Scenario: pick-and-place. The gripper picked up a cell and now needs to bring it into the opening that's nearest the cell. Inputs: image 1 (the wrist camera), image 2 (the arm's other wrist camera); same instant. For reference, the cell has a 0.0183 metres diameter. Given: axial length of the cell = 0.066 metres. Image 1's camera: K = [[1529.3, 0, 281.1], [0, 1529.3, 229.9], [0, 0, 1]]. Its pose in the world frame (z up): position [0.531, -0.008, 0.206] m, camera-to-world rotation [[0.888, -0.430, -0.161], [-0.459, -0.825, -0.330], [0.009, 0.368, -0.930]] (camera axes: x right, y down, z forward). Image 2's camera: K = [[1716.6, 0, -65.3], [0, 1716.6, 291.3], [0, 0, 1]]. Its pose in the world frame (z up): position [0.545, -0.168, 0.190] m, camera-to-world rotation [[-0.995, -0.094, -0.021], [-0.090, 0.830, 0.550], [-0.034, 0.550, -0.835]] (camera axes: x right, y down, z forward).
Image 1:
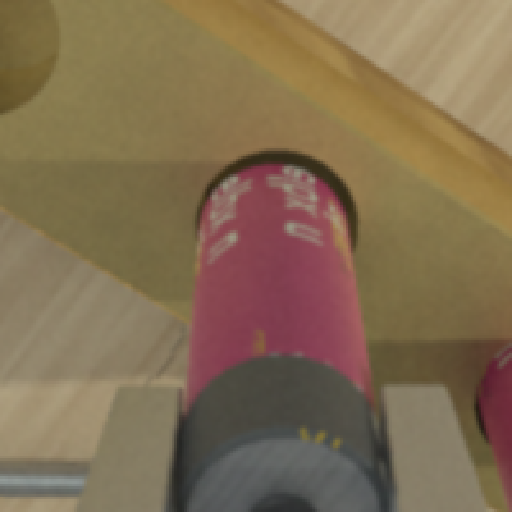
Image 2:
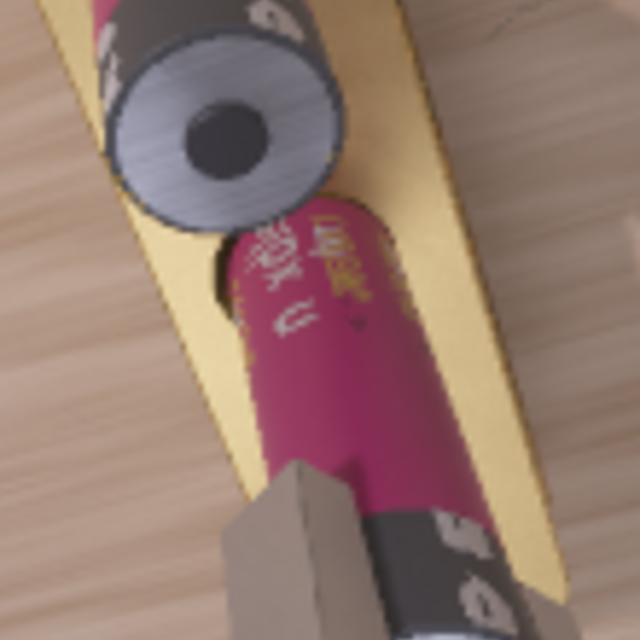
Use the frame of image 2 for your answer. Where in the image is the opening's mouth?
(303,270)
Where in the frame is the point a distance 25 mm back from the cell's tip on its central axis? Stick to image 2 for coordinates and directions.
(349,405)
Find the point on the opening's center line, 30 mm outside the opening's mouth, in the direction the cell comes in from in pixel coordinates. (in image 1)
(279,331)
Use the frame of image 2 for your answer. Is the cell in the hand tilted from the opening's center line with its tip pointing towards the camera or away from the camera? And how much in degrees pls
Away, 0.7°
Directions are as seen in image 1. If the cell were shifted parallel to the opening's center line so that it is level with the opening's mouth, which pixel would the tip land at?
(273,232)
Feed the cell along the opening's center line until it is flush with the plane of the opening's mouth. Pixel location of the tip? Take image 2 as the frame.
(311,268)
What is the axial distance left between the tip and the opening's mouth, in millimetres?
0.2 mm
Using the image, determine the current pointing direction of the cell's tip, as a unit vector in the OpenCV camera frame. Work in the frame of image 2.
[0.04, -0.54, 0.84]
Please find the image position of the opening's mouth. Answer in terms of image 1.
(277,227)
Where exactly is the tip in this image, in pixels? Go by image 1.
(273,233)
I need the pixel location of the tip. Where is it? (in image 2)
(312,269)
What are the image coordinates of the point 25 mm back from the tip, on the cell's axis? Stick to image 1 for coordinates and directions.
(276,320)
